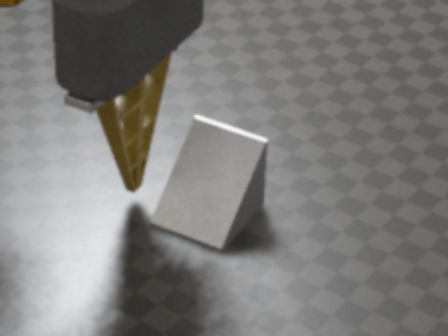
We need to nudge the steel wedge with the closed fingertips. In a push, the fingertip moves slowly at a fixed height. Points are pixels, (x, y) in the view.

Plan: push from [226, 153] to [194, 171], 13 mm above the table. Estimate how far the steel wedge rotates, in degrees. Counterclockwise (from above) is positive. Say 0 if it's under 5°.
36
